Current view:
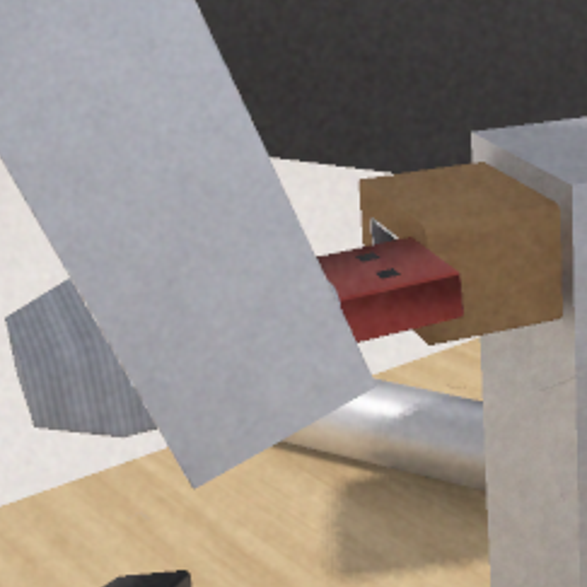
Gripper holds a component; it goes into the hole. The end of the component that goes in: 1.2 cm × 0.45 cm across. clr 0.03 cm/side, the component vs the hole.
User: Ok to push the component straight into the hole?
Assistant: Not yet. Swing the component's back end 3° toward the top of the picture, pivoting on its tip. Move the component 2.3 mm toward the top of the picture and 13.6 mm away from the viewer. Then slide it straight in.

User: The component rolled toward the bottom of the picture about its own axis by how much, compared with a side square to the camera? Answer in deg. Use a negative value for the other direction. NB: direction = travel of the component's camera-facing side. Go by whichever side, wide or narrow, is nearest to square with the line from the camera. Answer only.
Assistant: 22

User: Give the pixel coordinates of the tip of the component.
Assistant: x=438, y=275

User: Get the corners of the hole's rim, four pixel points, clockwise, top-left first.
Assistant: x=371, y=219, x=413, y=252, x=416, y=301, x=374, y=264

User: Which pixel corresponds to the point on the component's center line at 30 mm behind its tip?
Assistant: x=103, y=351

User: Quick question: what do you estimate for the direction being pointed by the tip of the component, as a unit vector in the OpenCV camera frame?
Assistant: [0.87, -0.20, 0.45]

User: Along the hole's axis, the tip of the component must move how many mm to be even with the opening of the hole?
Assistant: 0.3 mm

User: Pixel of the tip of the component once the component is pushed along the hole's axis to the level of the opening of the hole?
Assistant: x=441, y=274

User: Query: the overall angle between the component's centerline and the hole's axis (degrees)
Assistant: 3°
